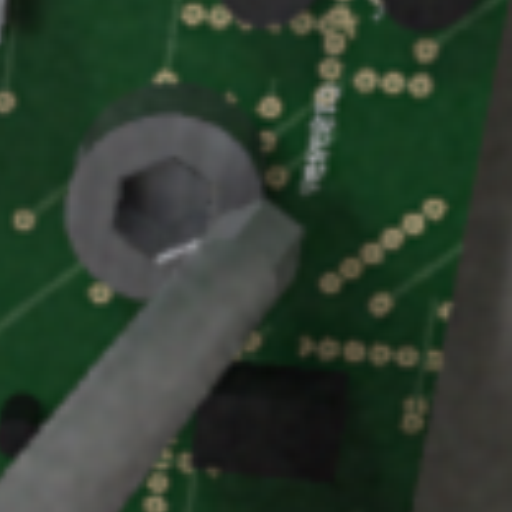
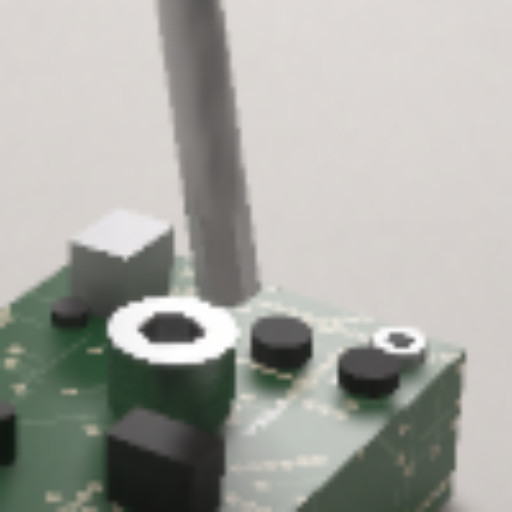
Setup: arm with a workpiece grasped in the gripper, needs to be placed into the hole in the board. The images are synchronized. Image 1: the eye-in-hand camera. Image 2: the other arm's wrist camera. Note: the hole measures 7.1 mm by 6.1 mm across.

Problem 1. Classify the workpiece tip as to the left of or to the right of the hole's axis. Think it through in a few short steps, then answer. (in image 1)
Leading end at (259, 243), hole at (163, 209)
Gap along the axis ≈ 6.0 mm
Pushed straight in, it lands at (261, 218)
Its miss has a component of 98.1 px to the right
Scale that way ≈ 14.88 px/mm
Offset = 98.1 / 14.88 = 6.6 mm
Answer: right
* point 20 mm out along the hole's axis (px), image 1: (148, 298)
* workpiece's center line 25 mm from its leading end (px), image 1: (171, 354)
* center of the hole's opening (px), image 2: (172, 329)
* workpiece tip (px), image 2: (229, 297)
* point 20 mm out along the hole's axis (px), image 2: (177, 155)
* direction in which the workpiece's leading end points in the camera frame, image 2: [0.14, 0.92, 0.36]
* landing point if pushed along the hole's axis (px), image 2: (227, 348)
